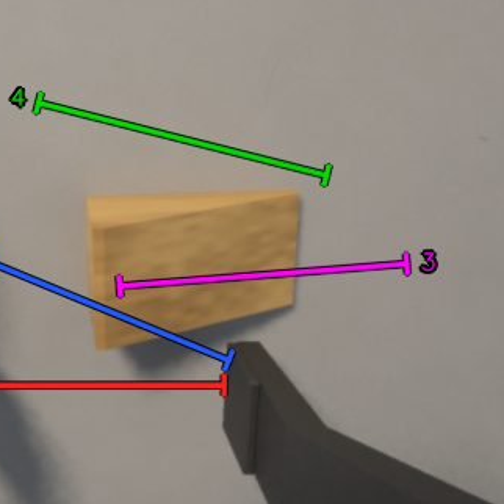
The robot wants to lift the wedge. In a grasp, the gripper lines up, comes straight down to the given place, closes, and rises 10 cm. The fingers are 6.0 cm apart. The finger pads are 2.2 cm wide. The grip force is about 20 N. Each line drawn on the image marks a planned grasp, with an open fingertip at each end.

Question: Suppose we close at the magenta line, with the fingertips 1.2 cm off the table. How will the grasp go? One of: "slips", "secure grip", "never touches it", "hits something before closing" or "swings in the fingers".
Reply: hits something before closing
